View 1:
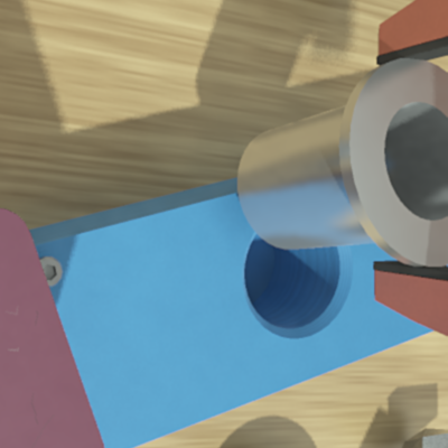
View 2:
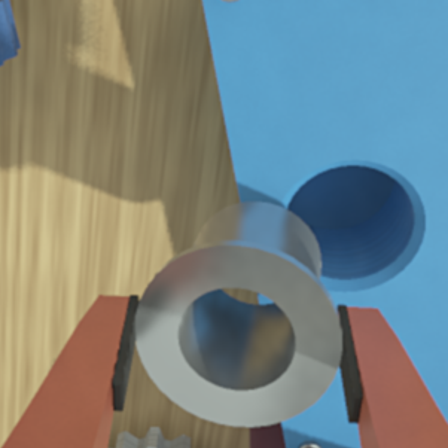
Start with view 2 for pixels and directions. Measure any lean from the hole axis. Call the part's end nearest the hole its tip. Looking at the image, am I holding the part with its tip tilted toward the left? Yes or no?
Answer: No

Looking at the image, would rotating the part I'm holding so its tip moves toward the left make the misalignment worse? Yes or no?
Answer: No

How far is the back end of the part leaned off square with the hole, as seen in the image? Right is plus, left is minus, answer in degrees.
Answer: -7°

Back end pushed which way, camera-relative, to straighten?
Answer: Away from the camera.

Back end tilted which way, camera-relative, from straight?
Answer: Toward the camera.

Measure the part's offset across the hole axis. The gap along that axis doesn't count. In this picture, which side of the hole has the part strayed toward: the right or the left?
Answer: It has strayed toward the left.

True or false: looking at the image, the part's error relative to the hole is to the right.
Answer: False

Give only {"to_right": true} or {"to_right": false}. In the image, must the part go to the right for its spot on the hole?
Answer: {"to_right": true}

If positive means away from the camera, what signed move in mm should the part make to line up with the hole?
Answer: -2.7 mm

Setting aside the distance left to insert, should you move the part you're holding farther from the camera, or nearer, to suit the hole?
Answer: Nearer

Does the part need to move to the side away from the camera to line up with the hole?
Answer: No
